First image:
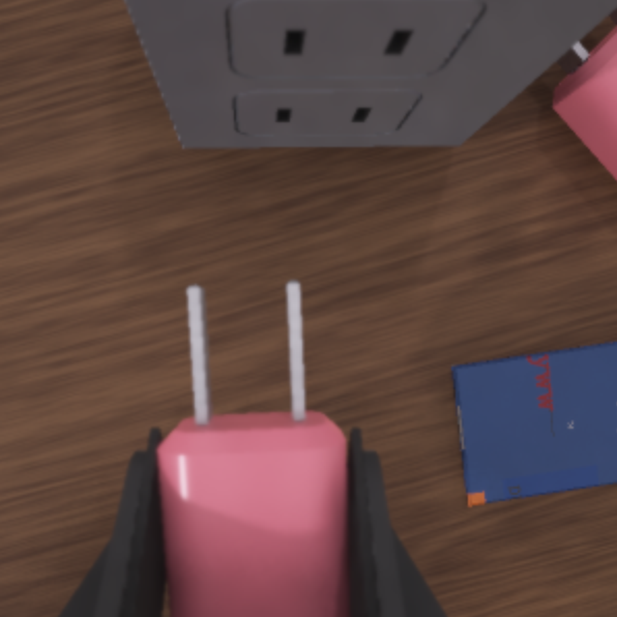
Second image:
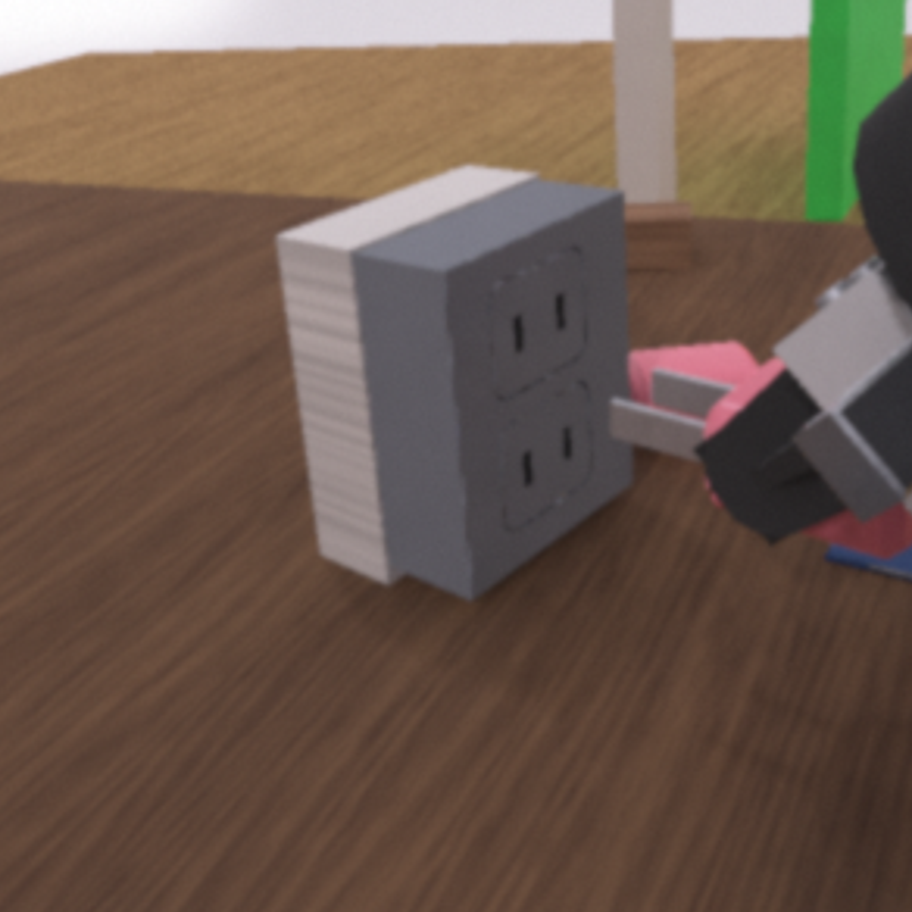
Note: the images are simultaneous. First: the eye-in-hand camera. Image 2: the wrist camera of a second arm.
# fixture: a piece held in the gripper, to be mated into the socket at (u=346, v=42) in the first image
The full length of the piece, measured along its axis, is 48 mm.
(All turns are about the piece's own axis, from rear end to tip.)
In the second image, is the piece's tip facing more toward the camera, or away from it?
Away
